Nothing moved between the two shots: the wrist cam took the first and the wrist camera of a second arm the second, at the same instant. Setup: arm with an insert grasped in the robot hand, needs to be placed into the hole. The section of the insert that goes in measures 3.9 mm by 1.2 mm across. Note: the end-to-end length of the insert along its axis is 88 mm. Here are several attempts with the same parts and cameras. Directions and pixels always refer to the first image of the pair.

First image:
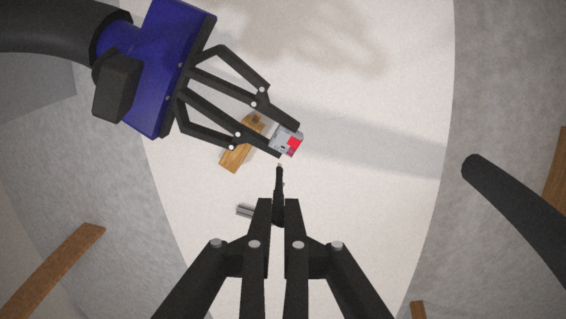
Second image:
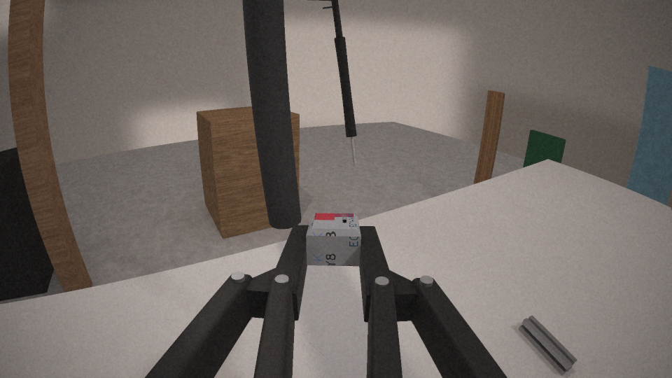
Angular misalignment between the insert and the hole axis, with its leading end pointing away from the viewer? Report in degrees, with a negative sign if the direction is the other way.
+8
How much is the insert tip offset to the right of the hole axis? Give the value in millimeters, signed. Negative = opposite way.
-1.5
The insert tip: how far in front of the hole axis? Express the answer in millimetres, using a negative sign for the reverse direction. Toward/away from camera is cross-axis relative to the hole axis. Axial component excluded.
-3.4
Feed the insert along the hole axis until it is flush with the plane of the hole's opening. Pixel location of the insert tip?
[281, 150]
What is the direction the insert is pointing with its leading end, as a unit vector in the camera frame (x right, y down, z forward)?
[0.00, -0.33, 0.94]

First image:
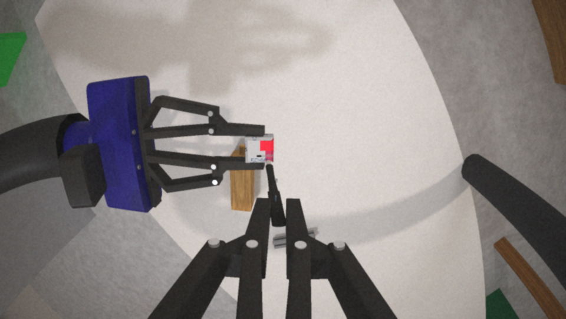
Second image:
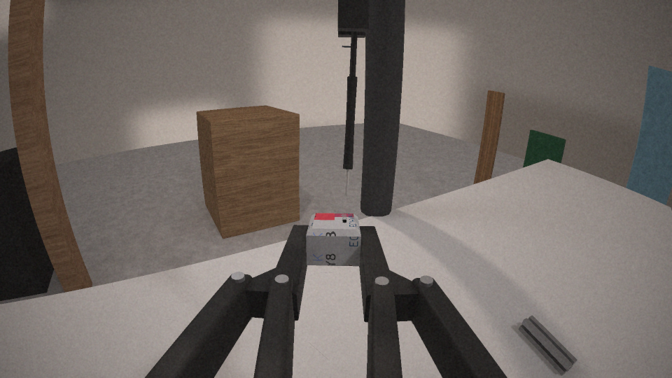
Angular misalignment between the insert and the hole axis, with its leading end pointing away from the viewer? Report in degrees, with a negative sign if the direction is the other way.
-2
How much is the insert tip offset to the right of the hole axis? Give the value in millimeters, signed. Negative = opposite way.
+7.6
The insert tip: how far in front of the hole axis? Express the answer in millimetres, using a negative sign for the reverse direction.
-0.7
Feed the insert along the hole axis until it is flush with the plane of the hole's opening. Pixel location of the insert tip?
[268, 156]
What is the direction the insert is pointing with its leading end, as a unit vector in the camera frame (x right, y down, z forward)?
[-0.11, -0.36, 0.93]

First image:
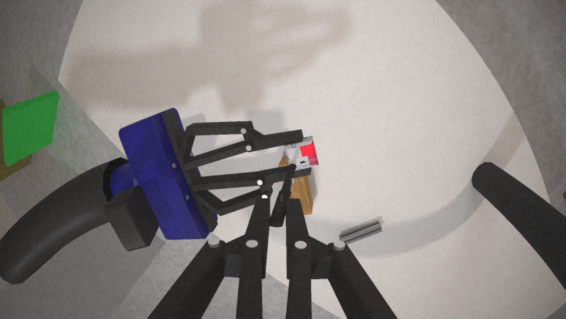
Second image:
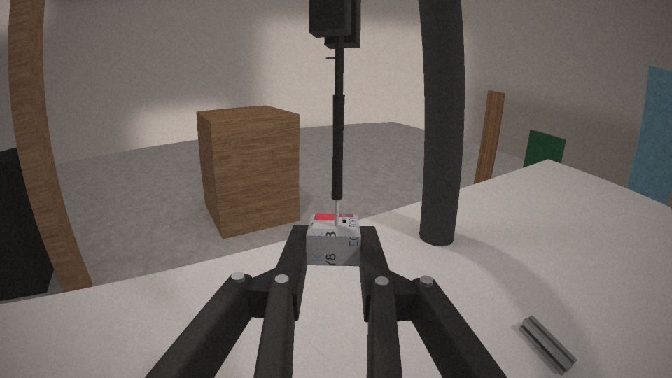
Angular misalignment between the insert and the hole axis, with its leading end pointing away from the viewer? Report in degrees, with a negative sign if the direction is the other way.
-1
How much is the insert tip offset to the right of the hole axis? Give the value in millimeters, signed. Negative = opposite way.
-6.6
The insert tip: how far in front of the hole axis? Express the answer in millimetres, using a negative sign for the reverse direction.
+1.8
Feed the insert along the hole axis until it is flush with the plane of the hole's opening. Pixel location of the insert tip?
[294, 160]
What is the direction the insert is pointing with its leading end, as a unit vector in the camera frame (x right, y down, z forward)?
[0.15, -0.37, 0.92]

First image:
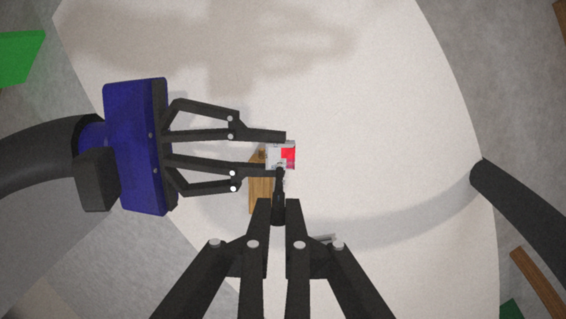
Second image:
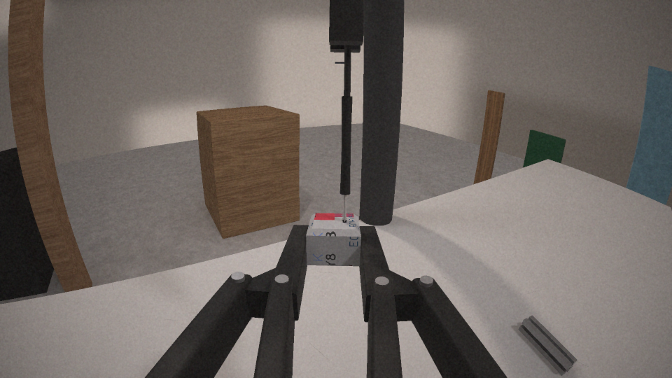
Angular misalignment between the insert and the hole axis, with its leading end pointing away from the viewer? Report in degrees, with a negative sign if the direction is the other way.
0
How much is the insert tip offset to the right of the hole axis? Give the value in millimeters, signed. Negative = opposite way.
0.0
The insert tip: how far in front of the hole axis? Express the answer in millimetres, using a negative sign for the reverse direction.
0.0
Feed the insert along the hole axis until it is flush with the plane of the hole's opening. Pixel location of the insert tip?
[279, 163]
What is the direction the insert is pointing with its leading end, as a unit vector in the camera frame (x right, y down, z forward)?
[0.00, -0.33, 0.94]
